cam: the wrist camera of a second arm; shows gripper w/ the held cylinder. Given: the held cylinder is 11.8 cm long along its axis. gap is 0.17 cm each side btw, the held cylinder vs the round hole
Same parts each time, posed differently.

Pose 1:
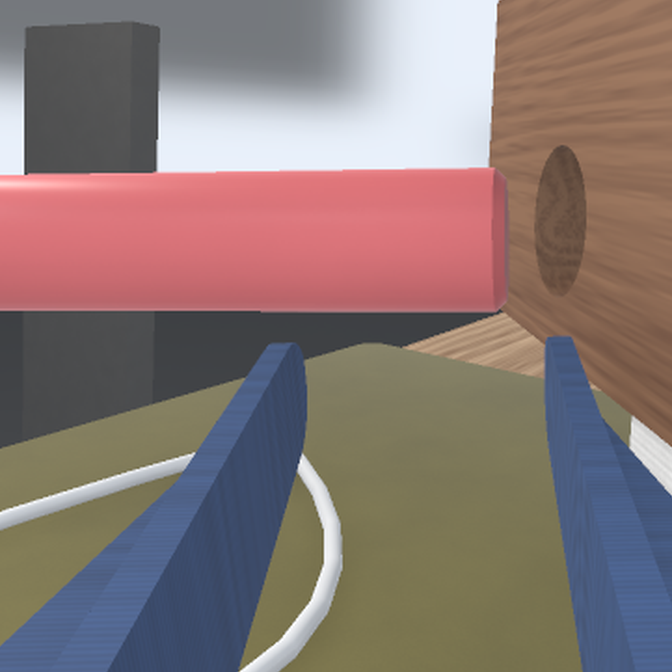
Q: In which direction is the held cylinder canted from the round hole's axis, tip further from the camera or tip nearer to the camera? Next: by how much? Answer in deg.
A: 18° nearer
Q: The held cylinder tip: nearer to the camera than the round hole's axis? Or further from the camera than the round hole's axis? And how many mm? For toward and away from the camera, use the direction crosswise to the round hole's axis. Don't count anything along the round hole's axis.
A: 6.3 mm nearer
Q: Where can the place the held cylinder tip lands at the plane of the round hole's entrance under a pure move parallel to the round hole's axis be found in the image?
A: (568, 241)

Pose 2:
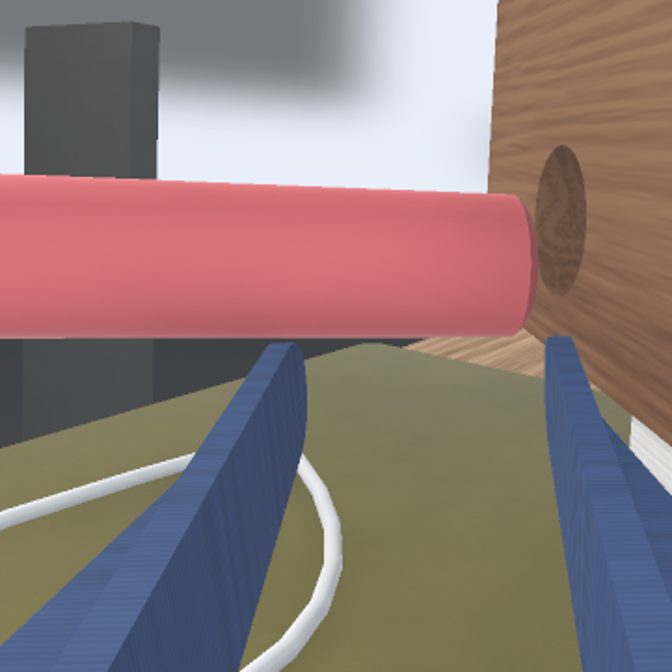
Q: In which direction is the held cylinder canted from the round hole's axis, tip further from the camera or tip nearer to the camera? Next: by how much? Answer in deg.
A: 0°
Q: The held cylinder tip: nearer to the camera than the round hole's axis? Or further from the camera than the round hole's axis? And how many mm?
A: 5.0 mm nearer
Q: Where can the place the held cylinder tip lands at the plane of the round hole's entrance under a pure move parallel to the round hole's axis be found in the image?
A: (565, 266)

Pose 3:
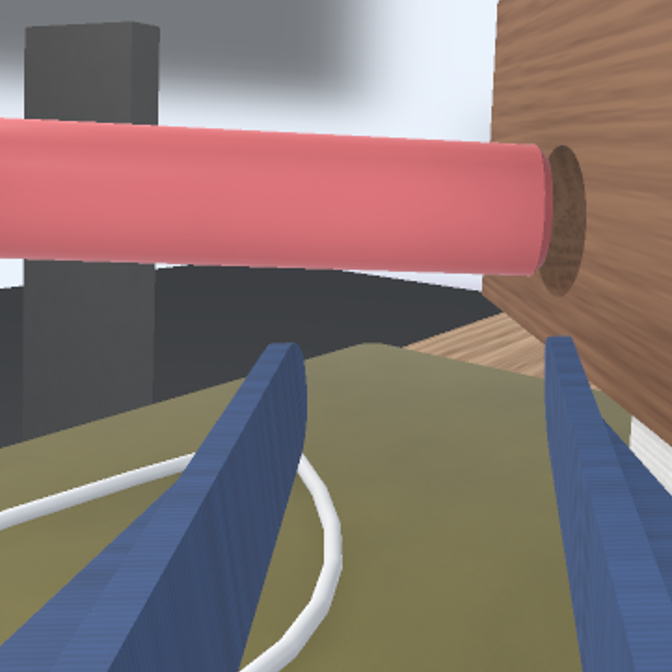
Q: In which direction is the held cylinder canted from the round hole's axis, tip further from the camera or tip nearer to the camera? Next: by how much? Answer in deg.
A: 7° nearer
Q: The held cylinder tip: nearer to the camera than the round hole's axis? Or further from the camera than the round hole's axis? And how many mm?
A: 6.0 mm further
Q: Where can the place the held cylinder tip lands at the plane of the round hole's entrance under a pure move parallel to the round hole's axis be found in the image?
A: (548, 211)

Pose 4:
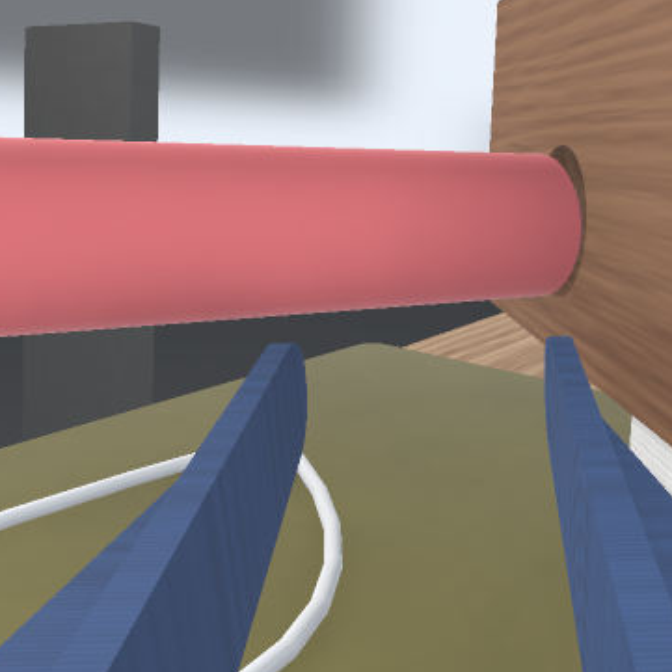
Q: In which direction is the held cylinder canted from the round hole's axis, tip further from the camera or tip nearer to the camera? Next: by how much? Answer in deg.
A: 16° further
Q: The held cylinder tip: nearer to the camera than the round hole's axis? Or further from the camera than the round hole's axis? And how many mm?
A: 5.0 mm nearer
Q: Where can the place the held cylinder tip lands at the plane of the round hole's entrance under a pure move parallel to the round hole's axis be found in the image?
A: (566, 225)

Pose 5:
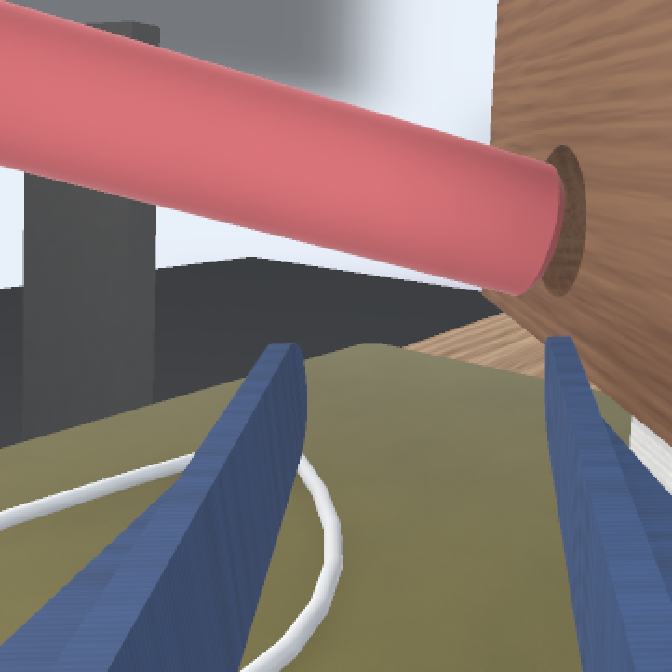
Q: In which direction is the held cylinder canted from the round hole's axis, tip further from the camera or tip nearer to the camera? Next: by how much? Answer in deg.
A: 1° further
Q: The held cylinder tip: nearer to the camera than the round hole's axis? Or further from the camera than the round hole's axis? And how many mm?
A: 0.1 mm further
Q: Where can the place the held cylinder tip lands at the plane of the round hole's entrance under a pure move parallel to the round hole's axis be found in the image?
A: (557, 232)

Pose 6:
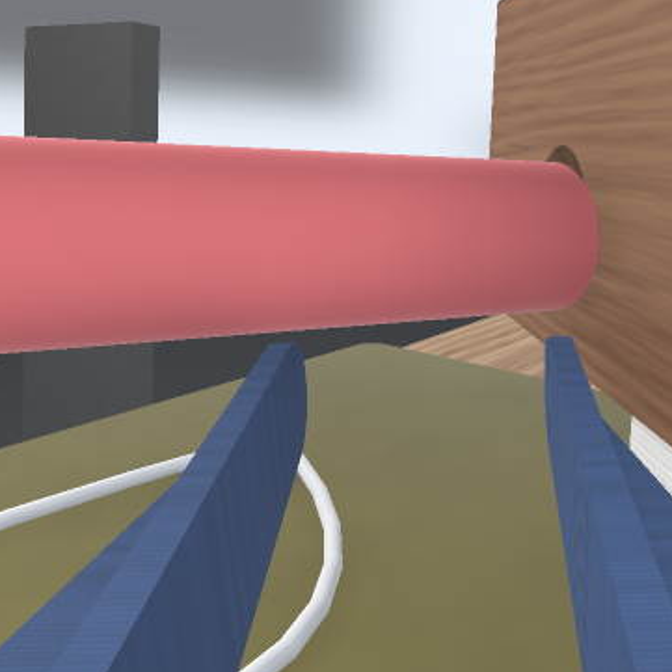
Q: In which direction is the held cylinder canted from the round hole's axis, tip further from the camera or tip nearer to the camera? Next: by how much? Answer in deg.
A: 19° further
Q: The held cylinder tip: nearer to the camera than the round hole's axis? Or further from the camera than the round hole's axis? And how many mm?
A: 11.4 mm nearer
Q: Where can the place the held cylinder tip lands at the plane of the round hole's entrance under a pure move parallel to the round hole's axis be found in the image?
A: (578, 236)

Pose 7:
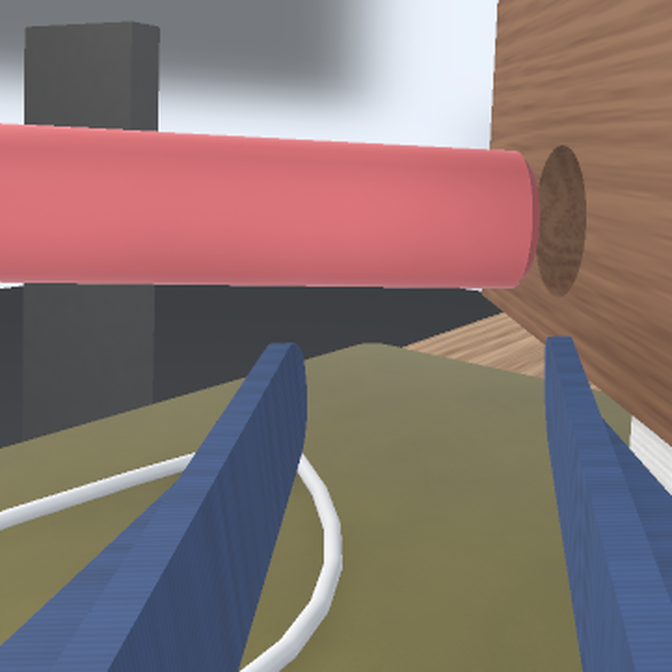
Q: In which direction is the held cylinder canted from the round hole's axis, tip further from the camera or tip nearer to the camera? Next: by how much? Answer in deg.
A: 0°
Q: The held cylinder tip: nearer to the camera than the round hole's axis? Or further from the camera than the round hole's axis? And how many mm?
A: 0.0 mm
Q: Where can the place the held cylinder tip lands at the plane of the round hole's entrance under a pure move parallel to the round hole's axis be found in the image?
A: (558, 221)

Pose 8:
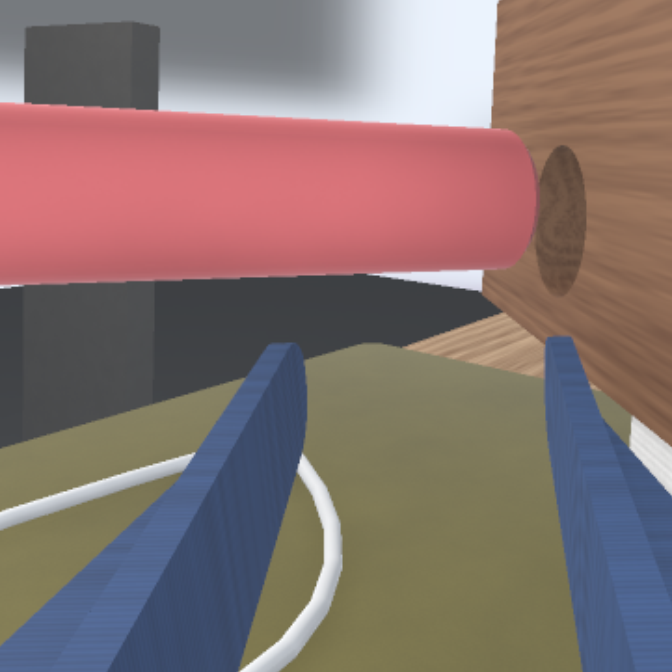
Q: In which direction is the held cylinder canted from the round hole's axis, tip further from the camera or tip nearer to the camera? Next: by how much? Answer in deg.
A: 12° further
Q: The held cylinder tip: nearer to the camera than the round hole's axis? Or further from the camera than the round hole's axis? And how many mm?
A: 1.5 mm nearer
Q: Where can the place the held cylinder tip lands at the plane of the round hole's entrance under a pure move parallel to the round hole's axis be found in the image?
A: (561, 201)
